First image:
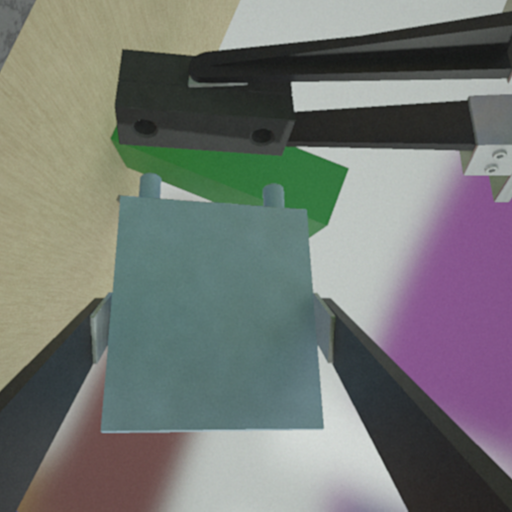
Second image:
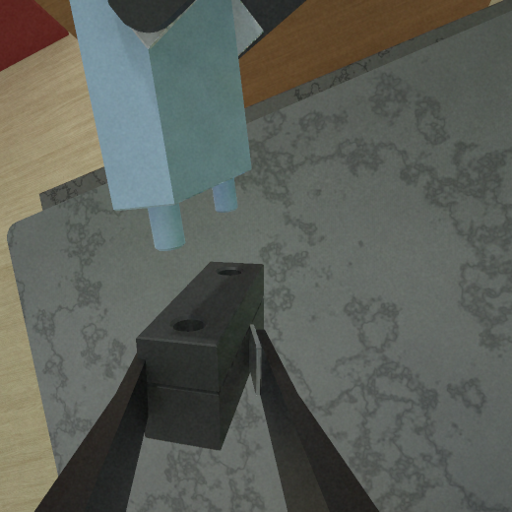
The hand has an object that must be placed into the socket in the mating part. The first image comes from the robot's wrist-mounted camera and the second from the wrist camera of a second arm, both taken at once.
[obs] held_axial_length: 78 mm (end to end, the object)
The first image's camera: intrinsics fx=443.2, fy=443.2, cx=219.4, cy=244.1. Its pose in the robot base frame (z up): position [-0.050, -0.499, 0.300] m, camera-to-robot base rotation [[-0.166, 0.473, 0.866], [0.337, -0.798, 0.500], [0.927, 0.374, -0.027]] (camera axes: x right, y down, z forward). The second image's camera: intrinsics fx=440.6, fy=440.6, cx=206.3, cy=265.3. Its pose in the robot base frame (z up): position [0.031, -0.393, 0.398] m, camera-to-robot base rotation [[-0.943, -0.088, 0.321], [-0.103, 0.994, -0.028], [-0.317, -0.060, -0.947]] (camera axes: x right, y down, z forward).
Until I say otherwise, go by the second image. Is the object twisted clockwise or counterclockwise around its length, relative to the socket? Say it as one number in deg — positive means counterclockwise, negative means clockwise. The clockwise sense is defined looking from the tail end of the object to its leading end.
-4
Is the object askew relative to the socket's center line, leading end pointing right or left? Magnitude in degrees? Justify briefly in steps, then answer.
Leading end at (203, 226)
30 mm back along its center line: (185, 110)
If it were straight, that would be at (198, 108)
The difference has a component of 13.3 px left
At about 3.98 px/mm, that's 13.3 / 3.98 = 3.3 mm
Its tail end leans asin(3.3 / 30) = 6° that way, so its leading end points right
Final answer: right, 6 deg
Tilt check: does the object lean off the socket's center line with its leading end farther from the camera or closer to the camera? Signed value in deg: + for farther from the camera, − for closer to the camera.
-1
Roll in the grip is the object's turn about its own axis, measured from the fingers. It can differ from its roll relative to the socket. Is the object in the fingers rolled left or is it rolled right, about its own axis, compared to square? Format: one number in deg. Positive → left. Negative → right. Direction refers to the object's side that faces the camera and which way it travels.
+10
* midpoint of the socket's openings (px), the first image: (204, 133)
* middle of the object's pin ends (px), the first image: (213, 182)
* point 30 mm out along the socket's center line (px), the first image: (203, 204)
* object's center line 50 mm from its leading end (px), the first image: (213, 329)
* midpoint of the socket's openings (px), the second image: (212, 293)
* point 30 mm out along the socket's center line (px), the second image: (208, 189)
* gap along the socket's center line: 20.5 mm
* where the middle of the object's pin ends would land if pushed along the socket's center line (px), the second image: (206, 297)
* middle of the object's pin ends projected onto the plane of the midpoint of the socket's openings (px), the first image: (213, 135)
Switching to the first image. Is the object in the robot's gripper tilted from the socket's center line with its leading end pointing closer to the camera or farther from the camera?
closer
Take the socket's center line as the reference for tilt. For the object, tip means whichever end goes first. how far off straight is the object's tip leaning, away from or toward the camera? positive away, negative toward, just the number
-6°
